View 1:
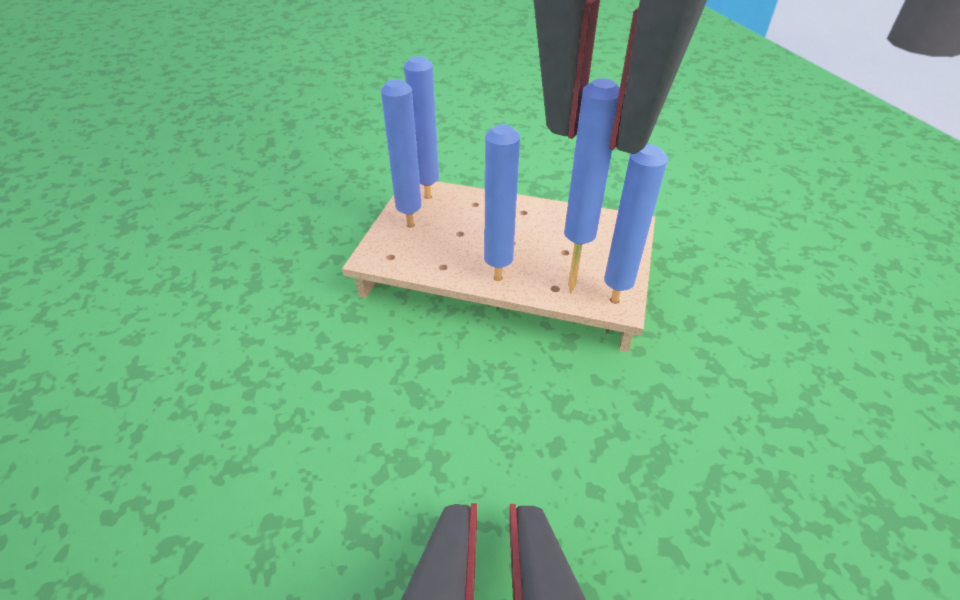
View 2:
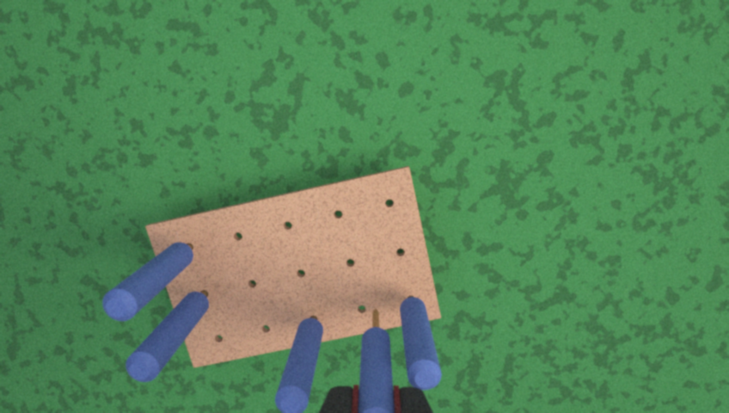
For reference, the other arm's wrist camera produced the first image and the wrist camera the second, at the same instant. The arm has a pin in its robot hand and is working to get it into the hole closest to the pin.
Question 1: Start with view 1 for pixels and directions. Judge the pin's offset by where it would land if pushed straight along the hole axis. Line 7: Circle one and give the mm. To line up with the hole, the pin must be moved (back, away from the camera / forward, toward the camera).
Back, away from the camera, 1.3 mm

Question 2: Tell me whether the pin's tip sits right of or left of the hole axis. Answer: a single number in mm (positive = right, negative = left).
5.3

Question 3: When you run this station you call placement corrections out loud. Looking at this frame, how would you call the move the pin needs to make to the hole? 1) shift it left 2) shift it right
1

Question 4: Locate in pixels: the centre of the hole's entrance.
x=555, y=289

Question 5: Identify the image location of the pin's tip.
x=570, y=293

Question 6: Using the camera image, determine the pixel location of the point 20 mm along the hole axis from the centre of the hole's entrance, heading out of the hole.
x=561, y=242

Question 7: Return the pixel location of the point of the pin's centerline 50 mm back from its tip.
x=591, y=160

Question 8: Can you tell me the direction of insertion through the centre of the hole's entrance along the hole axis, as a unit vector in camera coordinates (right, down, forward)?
[0.00, 0.72, 0.70]

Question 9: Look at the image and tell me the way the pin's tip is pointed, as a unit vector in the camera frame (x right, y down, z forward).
[0.00, 0.72, 0.70]

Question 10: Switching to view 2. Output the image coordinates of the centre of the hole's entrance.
x=361, y=309

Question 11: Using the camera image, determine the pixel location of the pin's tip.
x=375, y=308

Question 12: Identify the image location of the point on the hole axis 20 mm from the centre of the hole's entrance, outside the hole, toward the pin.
x=360, y=333

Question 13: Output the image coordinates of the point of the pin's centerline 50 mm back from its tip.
x=376, y=381

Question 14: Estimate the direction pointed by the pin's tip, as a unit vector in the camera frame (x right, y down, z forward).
[0.02, -0.23, 0.97]

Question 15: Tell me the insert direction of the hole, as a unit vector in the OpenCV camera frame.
[0.02, -0.23, 0.97]

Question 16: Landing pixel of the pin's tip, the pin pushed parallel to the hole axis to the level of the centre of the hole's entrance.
x=375, y=308

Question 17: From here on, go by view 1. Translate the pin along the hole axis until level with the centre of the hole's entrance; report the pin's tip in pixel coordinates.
x=570, y=293

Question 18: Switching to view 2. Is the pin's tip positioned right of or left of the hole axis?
right

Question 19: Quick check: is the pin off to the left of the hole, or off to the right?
It's off to the right.

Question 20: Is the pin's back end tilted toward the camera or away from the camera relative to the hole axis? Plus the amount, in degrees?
0°
